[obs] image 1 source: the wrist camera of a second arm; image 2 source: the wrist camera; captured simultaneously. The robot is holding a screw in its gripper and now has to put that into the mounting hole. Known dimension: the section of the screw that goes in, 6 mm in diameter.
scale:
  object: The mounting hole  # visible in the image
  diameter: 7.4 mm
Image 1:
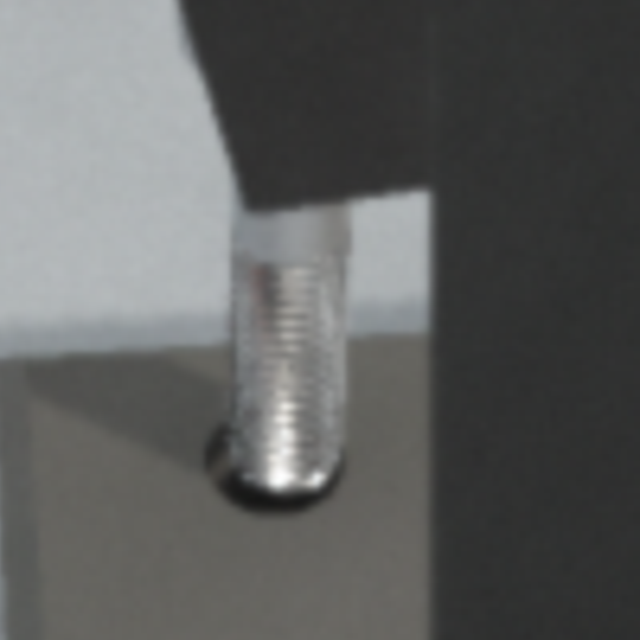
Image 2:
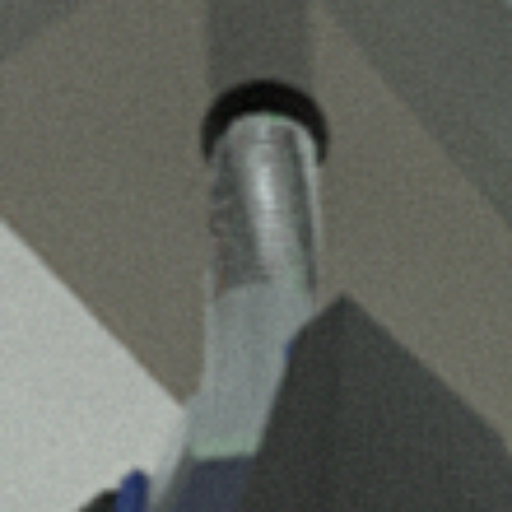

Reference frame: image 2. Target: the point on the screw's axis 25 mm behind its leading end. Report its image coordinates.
(261, 403)
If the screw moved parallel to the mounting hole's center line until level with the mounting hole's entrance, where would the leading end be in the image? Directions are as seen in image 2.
(265, 147)
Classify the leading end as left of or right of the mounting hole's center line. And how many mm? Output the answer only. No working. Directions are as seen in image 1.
right, 0.5 mm
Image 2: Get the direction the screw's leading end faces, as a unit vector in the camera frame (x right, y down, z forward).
[0.00, -0.58, 0.81]
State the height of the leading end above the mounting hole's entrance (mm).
1.4 mm
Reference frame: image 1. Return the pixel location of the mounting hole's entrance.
(274, 459)
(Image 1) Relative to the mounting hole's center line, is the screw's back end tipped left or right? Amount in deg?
0°
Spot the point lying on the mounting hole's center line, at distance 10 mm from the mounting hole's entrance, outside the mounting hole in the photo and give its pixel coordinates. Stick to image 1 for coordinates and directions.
(277, 339)
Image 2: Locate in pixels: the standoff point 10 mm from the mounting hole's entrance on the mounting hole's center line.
(263, 225)
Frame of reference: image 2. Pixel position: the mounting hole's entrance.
(264, 137)
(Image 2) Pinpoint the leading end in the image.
(265, 159)
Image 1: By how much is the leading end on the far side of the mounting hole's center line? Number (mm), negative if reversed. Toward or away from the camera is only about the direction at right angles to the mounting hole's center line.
-0.3
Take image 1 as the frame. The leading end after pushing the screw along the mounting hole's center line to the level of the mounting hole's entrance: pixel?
(284, 463)
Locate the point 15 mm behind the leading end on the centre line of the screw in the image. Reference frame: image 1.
(289, 262)
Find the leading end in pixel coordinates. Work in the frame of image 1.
(285, 447)
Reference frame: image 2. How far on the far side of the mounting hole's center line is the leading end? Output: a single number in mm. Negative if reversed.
0.6
